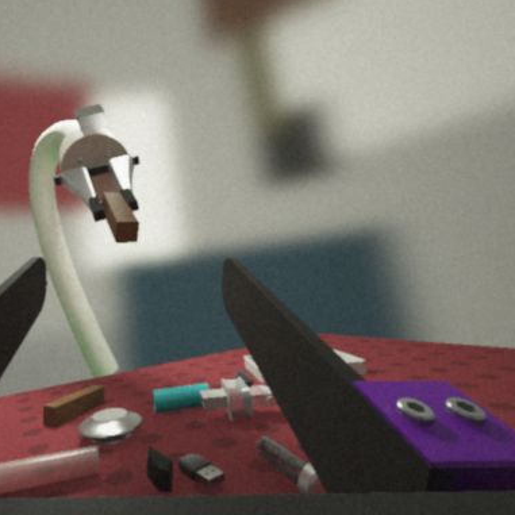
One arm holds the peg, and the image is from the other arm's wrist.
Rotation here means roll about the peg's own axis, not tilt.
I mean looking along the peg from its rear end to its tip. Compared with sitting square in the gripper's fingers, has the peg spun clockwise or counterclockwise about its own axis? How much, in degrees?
counterclockwise, 17.1°
